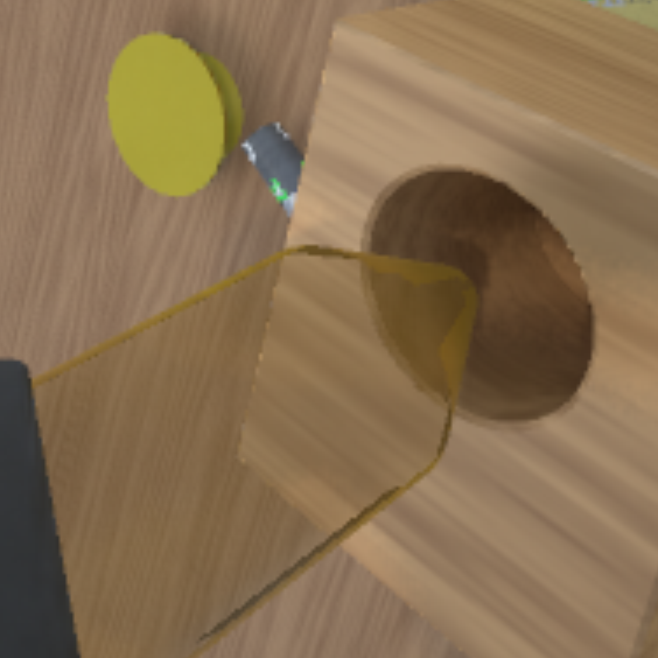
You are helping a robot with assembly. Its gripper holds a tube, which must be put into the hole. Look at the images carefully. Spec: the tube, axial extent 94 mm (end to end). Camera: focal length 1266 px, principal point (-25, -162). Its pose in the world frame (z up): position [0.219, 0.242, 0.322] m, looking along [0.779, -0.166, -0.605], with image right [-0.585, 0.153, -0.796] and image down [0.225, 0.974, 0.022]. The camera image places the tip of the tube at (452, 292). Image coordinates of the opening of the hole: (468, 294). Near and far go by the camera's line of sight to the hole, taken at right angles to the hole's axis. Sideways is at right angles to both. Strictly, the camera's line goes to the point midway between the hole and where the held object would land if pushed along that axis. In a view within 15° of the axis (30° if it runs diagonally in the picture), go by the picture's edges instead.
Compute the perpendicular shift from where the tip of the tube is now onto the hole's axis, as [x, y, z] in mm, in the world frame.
[-0.2, 0.9, 0.0]

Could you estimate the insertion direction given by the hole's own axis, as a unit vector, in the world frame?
[0.00, 0.00, -1.00]

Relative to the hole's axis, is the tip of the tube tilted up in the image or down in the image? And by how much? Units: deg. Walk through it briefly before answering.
Tip at (452, 292)
50 mm back along its center line: (183, 465)
If it were straight, that would be at (163, 413)
The difference has a component of 55.3 px down in the image
At about 11.43 px/mm, that's 55.3 / 11.43 = 4.8 mm
Its back end leans asin(4.8 / 50) = 6° that way, so its tip points up in the image
Answer: Up, 6°

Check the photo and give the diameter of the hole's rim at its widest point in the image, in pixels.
274 px

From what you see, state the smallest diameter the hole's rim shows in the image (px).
199 px

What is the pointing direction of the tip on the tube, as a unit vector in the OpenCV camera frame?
[0.76, -0.11, 0.64]

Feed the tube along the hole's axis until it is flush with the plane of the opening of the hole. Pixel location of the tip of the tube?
(465, 286)

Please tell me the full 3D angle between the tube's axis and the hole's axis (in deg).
6°
